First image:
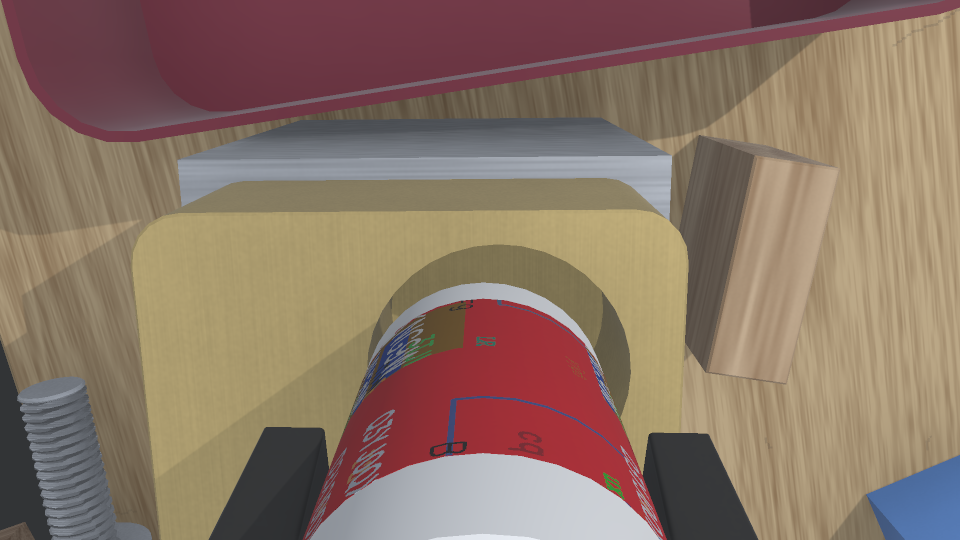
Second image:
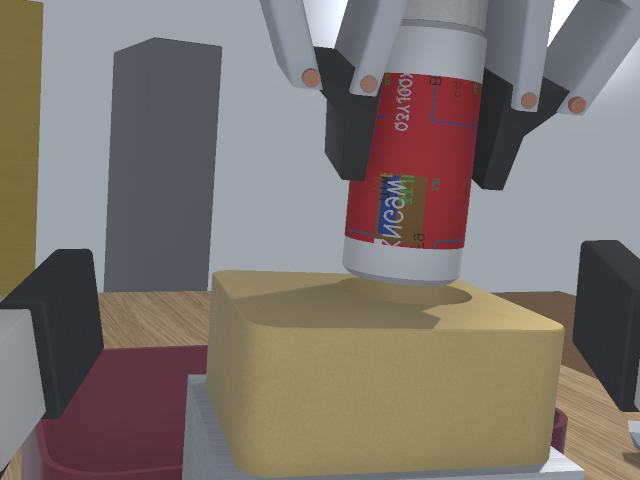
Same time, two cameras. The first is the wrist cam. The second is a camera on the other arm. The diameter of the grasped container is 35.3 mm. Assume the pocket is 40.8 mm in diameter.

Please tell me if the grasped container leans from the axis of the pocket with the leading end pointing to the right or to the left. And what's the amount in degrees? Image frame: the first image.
0°
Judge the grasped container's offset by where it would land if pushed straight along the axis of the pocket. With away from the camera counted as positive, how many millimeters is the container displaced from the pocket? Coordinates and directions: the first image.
1 mm
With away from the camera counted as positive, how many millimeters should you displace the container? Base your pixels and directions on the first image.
-1 mm
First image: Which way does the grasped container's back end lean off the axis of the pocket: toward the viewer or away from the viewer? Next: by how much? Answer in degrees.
0°
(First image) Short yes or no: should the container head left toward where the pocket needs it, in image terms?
No
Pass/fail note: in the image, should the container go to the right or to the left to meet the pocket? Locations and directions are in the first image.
To the right
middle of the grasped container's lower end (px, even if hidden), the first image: [484, 393]
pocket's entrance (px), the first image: [498, 373]
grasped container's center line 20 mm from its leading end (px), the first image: [484, 451]
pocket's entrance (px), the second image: [403, 289]
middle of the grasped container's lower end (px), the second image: [400, 275]
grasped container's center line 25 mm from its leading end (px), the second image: [408, 191]
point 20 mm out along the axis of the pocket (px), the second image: [410, 224]
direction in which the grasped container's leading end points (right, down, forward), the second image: [-0.09, 0.99, 0.13]
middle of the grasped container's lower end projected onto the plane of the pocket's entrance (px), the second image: [398, 290]
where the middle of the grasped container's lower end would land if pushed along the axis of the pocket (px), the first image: [484, 382]
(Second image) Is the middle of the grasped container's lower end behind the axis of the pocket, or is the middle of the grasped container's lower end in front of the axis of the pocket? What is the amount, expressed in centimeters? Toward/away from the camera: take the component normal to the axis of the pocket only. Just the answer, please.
0.2 cm in front
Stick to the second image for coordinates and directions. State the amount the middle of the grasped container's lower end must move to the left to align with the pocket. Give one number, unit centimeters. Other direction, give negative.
-0.1
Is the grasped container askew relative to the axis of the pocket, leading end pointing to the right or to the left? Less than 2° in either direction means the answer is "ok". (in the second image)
ok
